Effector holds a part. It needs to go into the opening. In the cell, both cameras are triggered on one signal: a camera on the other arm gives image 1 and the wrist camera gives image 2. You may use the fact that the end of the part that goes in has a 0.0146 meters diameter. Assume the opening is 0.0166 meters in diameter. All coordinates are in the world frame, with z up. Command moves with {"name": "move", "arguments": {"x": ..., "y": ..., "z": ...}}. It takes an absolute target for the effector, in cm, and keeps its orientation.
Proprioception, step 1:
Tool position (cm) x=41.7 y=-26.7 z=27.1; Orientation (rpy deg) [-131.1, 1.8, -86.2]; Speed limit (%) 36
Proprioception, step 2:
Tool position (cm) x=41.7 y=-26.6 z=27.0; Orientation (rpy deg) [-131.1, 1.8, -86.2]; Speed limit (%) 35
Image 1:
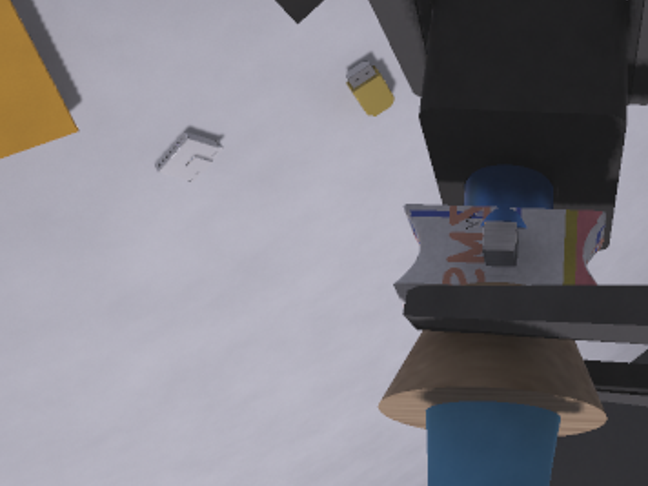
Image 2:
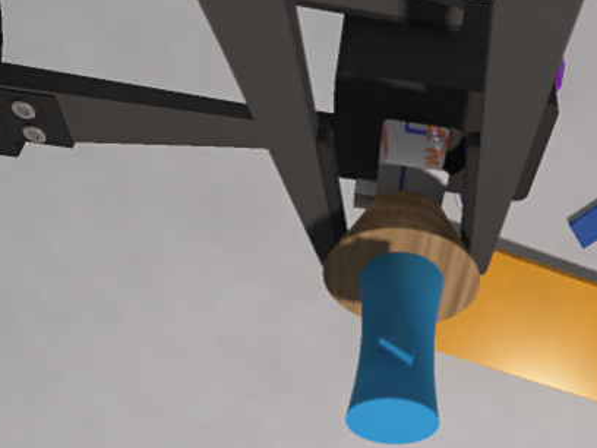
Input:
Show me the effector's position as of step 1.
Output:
x=41.7 y=-26.7 z=27.1

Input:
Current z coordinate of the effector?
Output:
27.0
